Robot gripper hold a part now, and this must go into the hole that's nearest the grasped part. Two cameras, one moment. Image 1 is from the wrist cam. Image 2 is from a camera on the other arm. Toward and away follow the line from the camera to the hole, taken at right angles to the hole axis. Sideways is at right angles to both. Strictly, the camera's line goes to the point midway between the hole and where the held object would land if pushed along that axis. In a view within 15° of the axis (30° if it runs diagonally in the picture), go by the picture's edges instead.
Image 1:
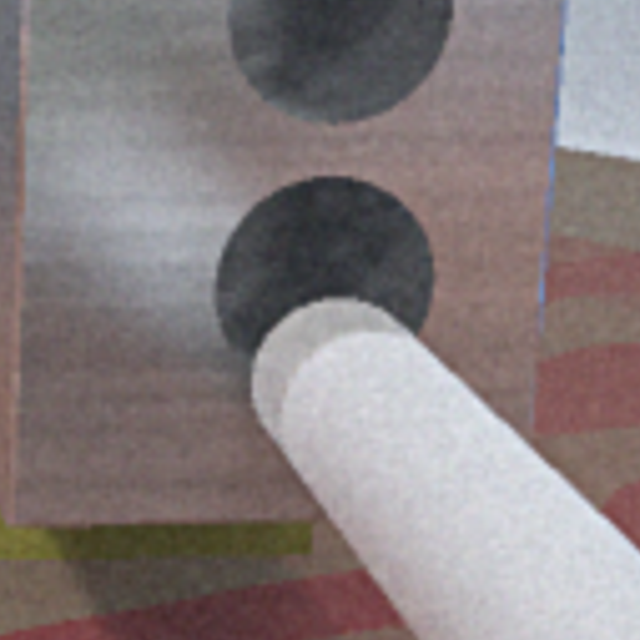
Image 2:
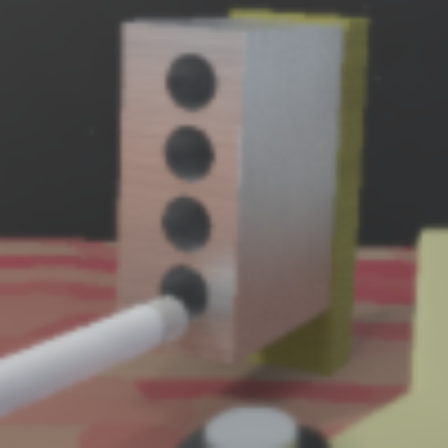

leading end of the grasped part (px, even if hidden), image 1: x=332, y=376
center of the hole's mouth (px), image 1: x=324, y=285
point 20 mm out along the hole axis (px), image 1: x=411, y=356
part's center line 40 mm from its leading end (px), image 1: x=493, y=561
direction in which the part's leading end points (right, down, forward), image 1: [0.03, -0.28, 0.96]
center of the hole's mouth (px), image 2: x=184, y=293
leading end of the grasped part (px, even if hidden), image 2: x=171, y=316
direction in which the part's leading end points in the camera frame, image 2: [0.46, -0.10, 0.88]
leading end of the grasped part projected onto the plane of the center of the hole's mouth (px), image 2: x=181, y=311
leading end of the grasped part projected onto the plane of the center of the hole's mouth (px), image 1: x=313, y=359

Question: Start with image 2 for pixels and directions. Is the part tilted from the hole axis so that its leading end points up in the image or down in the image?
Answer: down

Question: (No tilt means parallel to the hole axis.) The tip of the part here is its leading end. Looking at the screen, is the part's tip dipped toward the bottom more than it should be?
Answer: Yes

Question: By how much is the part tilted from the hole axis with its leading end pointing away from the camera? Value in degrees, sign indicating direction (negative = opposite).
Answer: -2

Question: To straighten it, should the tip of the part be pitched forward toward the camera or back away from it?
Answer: The tip should be pitched back away from the camera.

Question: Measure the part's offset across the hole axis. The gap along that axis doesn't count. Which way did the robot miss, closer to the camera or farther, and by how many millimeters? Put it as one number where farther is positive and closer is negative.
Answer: +3 mm

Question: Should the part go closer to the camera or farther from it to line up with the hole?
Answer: Closer

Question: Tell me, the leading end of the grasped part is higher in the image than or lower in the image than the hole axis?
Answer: lower

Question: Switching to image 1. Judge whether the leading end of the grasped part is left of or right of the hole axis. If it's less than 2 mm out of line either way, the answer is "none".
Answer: none
